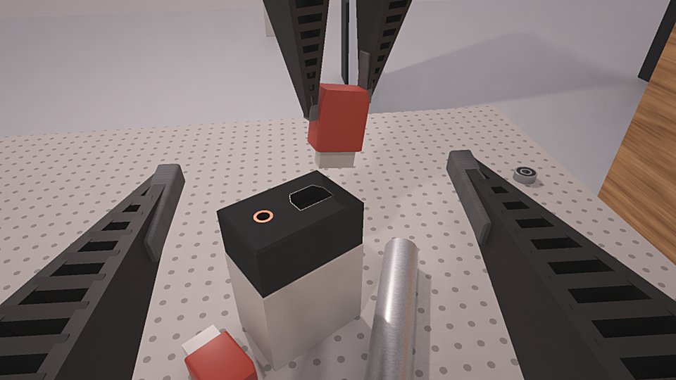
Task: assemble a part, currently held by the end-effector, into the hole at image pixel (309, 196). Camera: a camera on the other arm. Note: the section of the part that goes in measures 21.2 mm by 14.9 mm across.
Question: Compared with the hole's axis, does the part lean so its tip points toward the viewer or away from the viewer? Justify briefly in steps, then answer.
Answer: Tip at [331, 163]
30 mm back along its center line: [338, 113]
If it were straight, that would be at [331, 116]
The difference has a component of 3.5 px away from the viewer
At about 0.75 px/mm, that's 3.5 / 0.75 = 4.7 mm
Its rear end leans asin(4.7 / 30) = 9° that way, so its tip points toward the viewer
=> Toward
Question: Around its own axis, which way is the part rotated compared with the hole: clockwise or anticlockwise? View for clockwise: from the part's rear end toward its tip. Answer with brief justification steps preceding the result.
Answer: Across its tip, its midline runs from [314, 163] to [348, 163]
Matched to the hole, that would run from [317, 165] to [345, 161]
So it's rolled about 18° clockwise
=> Clockwise
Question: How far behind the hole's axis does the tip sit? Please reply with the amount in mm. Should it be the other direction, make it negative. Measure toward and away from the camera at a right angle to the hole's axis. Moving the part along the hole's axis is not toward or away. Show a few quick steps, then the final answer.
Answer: Tip at [331, 163], hole at [309, 196]
Gap along the axis ≈ 6.6 mm
Pushed straight in, it lands at [331, 172]
Its miss has a component of 22.5 px away from the viewer
Scale that way ≈ 0.96 px/mm
Offset = 22.5 / 0.96 = 23.4 mm
=> 23.4
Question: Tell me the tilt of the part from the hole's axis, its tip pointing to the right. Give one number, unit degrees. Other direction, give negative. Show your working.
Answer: Tip at [331, 163]
30 mm back along its center line: [338, 113]
If it were straight, that would be at [331, 116]
The difference has a component of 7.9 px to the right
At about 1.8 px/mm, that's 7.9 / 1.8 = 4.4 mm
Its rear end leans asin(4.4 / 30) = 8° that way, so its tip points to the left
=> -8
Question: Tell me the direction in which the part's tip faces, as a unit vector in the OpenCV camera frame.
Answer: [-0.12, 0.89, 0.43]
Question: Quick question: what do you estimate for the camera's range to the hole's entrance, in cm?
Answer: 22.4 cm
